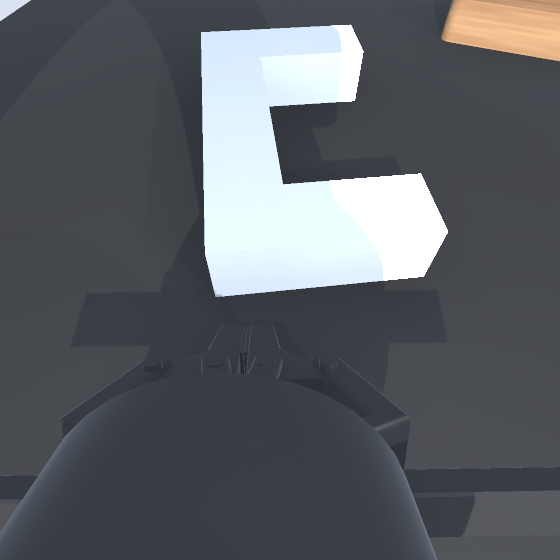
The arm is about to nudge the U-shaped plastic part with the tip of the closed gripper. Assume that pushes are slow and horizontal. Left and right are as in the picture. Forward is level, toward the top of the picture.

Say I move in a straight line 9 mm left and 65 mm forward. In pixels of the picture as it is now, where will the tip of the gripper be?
(232, 200)

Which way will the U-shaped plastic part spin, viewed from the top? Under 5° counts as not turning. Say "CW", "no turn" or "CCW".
CW
